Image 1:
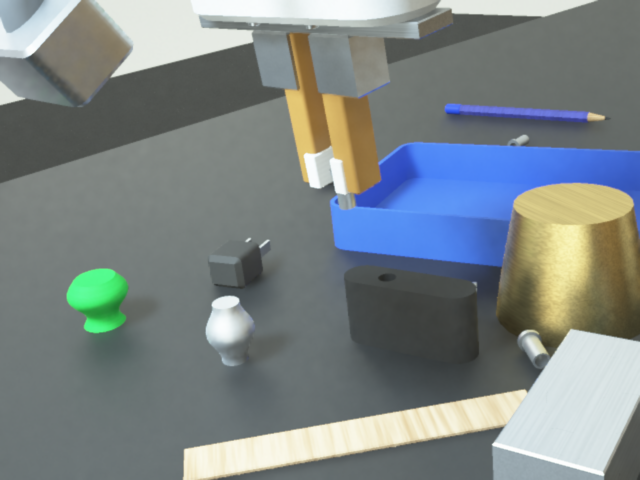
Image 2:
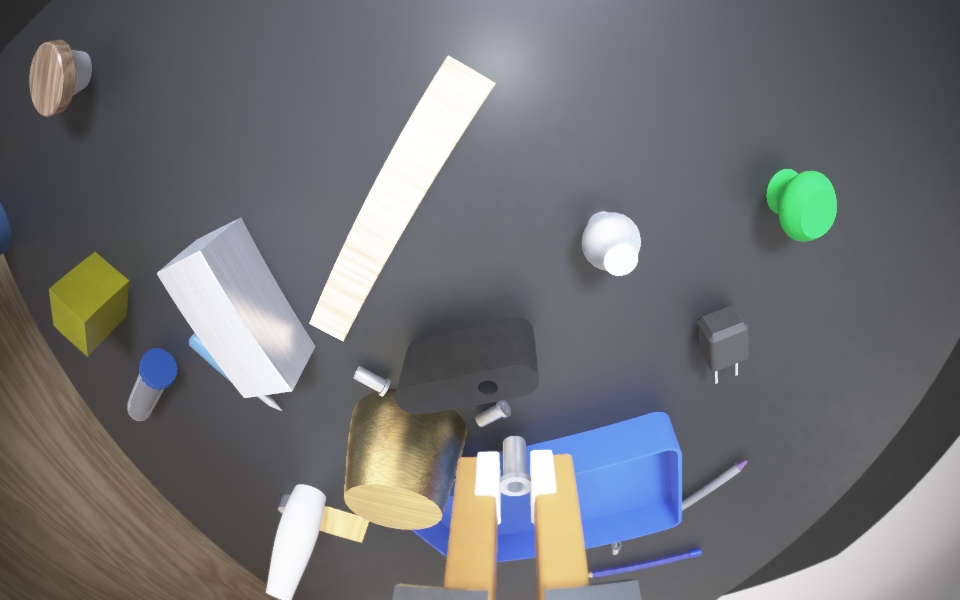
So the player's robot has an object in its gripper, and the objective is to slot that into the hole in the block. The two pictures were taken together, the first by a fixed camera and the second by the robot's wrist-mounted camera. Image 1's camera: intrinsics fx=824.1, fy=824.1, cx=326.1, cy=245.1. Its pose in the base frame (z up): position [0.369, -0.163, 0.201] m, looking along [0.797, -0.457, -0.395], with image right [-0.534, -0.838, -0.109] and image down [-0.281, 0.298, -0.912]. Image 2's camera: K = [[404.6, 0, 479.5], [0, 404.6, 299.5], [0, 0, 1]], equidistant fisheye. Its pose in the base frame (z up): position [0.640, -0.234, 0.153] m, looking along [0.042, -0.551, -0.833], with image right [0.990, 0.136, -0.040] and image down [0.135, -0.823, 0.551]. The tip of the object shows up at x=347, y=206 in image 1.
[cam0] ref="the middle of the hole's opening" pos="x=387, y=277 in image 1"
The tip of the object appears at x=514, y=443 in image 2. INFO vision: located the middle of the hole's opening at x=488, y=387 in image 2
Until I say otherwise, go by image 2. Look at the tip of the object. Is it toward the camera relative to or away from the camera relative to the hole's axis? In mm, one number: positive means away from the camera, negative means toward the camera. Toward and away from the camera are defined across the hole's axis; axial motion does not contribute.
-10.8
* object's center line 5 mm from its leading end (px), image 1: x=346, y=196
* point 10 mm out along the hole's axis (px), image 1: x=385, y=257
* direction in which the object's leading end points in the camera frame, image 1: [0.17, 0.88, 0.44]
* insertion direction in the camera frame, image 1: [0.11, 0.91, 0.39]
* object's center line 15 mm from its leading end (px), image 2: x=515, y=478
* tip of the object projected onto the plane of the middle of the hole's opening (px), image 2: x=512, y=369
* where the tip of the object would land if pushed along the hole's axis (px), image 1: x=355, y=280
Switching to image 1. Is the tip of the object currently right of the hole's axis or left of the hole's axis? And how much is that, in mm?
left, 14.7 mm
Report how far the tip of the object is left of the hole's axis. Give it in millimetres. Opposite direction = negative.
14.7
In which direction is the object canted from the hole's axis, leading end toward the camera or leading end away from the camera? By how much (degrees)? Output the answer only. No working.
away, 3°
